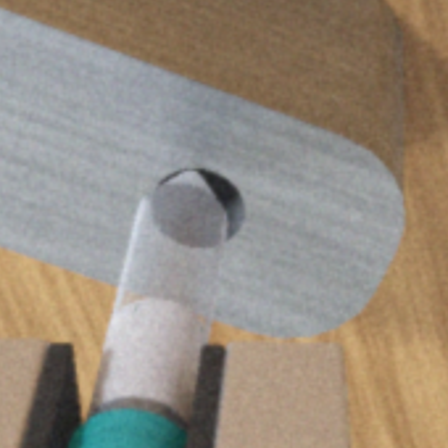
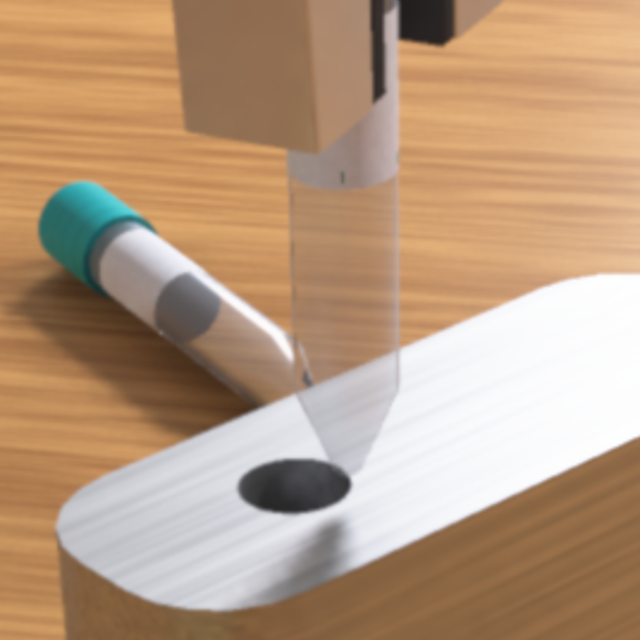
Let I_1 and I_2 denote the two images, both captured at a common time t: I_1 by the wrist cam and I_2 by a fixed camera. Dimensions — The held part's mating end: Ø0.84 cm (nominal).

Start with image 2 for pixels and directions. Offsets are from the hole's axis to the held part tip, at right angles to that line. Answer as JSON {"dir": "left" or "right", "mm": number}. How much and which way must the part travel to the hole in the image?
{"dir": "left", "mm": 4.4}
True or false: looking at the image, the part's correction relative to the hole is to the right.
False
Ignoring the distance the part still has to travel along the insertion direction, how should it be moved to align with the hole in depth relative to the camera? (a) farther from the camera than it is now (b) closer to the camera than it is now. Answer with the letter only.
a
